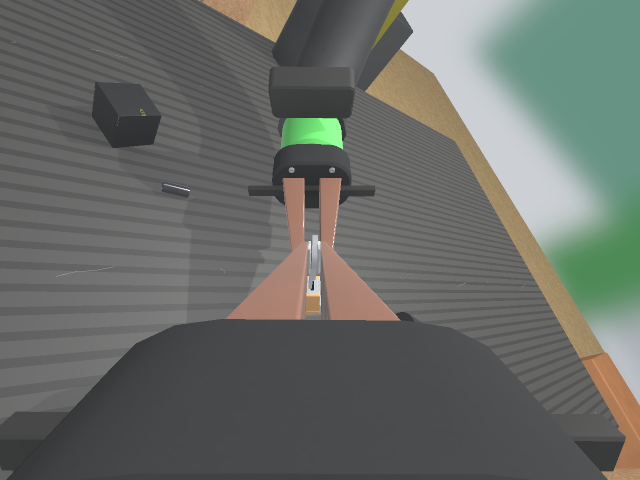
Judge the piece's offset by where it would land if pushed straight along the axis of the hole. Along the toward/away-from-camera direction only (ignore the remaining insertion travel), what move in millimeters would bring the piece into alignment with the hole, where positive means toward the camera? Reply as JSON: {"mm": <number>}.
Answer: {"mm": -1}
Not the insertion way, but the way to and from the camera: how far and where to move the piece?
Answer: 1 mm farther from the camera
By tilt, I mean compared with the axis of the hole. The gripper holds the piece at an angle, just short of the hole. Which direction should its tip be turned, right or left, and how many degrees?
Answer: Right, 4 degrees
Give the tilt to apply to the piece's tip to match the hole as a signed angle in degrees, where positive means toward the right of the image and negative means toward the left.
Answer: +4°
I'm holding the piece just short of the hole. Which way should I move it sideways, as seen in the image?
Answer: Right.
